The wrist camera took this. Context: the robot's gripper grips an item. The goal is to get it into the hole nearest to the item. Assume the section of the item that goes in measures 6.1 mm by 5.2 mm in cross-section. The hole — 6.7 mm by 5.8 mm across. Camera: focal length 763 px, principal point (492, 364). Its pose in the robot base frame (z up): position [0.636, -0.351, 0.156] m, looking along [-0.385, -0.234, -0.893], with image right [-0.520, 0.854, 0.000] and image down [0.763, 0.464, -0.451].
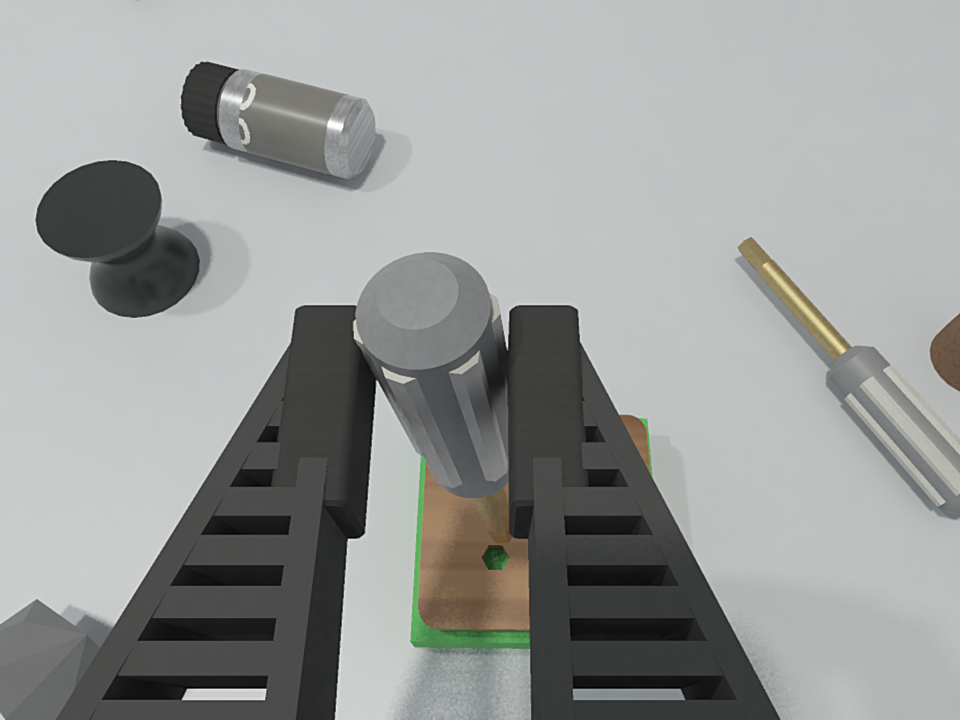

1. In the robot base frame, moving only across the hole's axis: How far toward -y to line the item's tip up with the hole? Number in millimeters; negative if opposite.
0.4

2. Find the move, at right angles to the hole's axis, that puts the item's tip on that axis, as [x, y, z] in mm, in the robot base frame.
[1.9, -0.4, 0.0]

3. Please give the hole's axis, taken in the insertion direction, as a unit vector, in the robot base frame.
[0.00, 0.00, -1.00]

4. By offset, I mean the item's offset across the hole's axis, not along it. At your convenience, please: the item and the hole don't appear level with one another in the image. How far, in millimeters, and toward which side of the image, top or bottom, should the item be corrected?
Toward the bottom, 1.4 mm

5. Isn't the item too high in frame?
Yes

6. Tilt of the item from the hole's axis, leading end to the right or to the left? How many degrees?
right, 6°

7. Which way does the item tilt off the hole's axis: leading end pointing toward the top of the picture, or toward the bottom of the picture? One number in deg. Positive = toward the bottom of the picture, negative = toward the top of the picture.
0

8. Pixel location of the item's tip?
(501, 531)

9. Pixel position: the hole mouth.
(495, 557)

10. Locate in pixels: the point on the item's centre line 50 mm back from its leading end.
(472, 448)

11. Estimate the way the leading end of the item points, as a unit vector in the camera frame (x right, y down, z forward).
[0.10, 0.45, 0.89]

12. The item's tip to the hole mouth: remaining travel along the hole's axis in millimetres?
Hard to tell when looking along the axis: roughly 14 to 33 mm. A look from the side would settle it.

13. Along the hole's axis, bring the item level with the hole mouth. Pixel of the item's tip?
(501, 551)

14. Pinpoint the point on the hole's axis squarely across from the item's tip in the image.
(495, 537)
